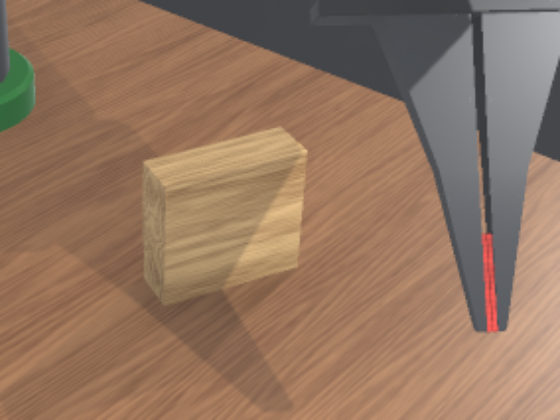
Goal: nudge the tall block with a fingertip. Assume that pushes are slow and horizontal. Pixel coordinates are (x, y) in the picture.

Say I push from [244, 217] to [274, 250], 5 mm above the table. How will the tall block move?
It slides, and turns clockwise by about 20° (seen from above).
